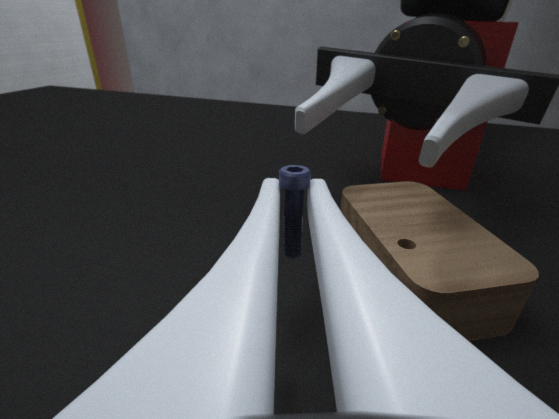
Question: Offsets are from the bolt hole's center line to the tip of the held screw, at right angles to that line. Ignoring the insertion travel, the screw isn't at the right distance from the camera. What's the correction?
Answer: Move it farther from the camera.
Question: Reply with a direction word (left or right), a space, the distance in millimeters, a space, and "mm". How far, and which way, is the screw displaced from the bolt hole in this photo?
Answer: left 37.3 mm
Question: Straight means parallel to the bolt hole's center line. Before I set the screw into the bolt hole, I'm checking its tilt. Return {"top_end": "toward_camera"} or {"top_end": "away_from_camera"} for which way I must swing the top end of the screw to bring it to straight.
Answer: {"top_end": "toward_camera"}
